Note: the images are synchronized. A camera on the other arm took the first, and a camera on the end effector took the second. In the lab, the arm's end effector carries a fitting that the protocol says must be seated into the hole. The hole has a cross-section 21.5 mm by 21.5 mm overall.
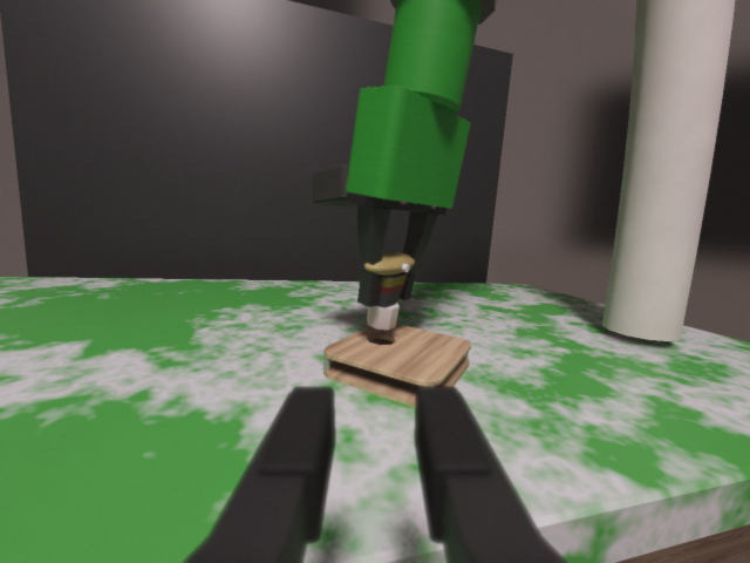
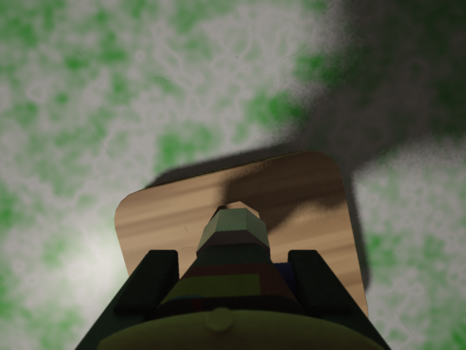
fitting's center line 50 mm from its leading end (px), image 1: (391, 260)
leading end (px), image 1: (380, 323)
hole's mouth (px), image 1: (381, 339)
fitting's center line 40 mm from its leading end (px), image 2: (229, 333)
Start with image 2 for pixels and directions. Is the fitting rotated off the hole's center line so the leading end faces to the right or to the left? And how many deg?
right, 3°
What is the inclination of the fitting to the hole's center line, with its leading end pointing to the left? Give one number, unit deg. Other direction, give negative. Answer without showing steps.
-3
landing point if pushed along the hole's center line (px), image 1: (379, 339)
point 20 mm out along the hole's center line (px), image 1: (383, 314)
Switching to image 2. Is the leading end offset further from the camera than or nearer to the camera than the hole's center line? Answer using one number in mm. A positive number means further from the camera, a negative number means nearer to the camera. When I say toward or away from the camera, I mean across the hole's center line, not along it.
-1.7
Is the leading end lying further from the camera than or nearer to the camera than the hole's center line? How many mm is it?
nearer, 1.7 mm
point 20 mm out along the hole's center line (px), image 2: (236, 248)
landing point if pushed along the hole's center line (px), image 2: (235, 224)
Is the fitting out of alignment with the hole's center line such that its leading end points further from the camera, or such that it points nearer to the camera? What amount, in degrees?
nearer, 9°
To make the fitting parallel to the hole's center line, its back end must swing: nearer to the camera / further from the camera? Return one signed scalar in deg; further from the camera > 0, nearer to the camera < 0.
-9
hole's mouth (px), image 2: (235, 229)
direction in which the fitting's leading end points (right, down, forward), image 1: [-0.15, 0.94, 0.30]
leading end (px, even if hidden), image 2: (235, 235)
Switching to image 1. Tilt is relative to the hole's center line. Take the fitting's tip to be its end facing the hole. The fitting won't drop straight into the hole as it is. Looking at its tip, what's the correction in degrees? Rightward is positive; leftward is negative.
+5°
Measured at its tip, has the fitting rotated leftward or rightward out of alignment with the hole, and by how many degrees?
Leftward, 5°
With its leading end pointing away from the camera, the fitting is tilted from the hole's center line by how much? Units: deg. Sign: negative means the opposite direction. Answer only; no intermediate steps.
8
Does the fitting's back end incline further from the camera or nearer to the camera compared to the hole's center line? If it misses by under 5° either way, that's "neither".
nearer
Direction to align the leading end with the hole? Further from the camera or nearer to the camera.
nearer
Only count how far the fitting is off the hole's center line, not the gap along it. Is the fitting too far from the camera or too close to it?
Too far from the camera, by 1.1 mm.
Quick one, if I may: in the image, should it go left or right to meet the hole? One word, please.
right
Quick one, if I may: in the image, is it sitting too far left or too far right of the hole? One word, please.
left
